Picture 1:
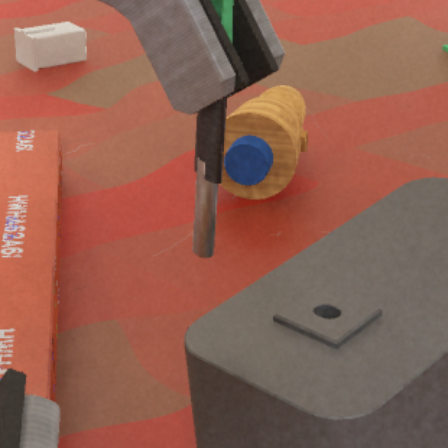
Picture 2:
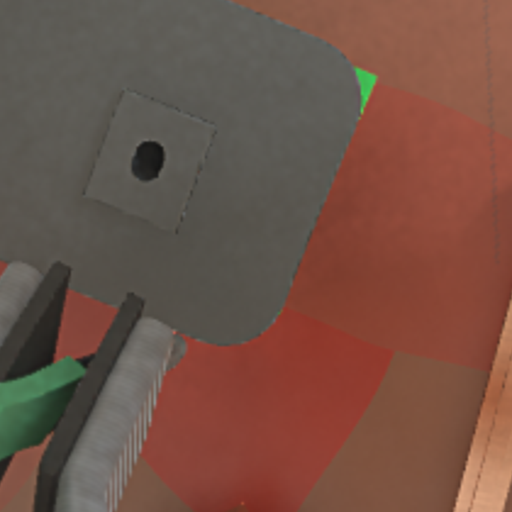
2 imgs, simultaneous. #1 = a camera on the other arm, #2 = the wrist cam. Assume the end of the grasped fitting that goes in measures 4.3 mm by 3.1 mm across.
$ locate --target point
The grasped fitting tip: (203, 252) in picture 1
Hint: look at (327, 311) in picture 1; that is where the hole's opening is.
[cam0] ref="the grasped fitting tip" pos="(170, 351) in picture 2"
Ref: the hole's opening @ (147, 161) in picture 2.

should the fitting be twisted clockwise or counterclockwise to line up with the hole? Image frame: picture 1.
counterclockwise
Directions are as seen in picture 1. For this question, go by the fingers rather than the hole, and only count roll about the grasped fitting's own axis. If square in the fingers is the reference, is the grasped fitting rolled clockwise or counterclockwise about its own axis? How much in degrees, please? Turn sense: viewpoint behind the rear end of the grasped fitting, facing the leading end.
Clockwise, 16 degrees
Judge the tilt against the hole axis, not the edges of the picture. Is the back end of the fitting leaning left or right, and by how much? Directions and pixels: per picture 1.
Right, 8°
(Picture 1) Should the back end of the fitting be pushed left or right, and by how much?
Left, 8°
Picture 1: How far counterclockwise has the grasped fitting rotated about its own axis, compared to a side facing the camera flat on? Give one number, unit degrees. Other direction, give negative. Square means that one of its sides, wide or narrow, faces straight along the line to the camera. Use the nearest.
31
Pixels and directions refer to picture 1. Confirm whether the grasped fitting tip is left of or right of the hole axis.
Left
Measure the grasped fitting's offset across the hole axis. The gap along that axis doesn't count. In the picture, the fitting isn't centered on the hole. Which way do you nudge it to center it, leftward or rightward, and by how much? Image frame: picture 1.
Rightward, 20.7 mm
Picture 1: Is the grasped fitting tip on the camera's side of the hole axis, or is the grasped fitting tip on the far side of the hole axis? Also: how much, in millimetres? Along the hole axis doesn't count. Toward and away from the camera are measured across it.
Far side, 3.7 mm
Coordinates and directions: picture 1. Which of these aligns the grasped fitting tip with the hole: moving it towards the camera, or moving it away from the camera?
Towards
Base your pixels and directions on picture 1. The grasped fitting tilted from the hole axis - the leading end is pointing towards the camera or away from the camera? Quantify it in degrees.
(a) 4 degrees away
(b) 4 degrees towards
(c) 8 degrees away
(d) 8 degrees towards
b
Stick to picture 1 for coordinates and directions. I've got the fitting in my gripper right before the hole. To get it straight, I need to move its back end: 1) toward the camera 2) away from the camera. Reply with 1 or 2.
1
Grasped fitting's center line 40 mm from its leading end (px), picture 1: (216, 28)
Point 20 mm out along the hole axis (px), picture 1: (322, 210)
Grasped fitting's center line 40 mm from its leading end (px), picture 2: (38, 407)
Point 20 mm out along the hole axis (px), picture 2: (115, 168)
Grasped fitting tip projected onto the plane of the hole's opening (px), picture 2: (183, 331)
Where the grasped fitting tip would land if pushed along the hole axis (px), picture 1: (208, 307)
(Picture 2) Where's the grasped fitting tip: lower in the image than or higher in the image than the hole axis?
Lower
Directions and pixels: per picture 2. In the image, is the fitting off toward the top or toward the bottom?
Bottom
